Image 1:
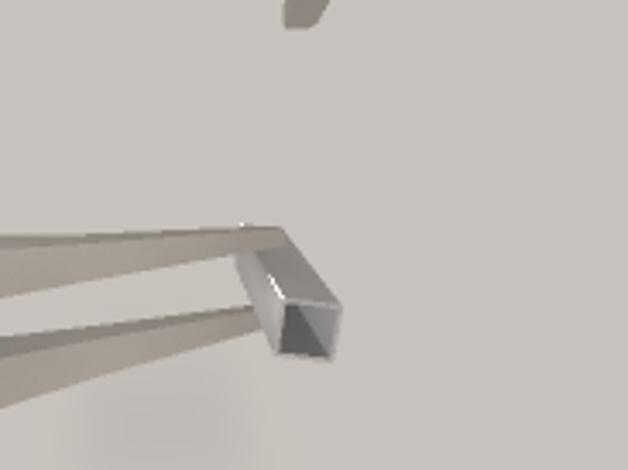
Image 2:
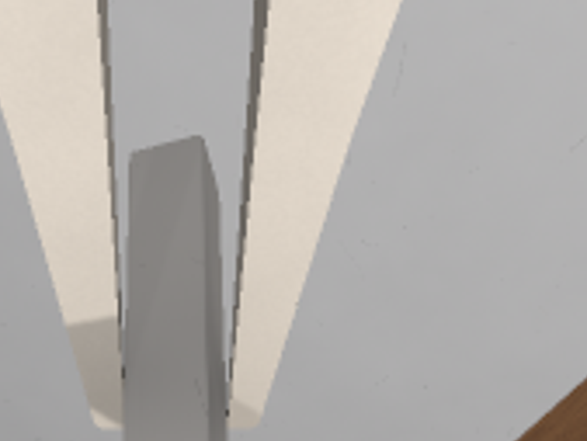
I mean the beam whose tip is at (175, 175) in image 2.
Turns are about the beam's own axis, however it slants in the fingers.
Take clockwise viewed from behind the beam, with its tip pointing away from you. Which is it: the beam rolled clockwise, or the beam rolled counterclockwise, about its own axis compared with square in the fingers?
counterclockwise
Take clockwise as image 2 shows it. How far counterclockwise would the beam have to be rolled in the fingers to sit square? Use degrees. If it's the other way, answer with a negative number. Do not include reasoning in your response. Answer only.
-16
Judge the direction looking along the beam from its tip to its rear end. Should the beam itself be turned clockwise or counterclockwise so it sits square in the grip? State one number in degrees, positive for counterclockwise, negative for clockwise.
16
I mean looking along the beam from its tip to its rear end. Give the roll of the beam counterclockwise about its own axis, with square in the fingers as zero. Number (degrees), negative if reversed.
-16
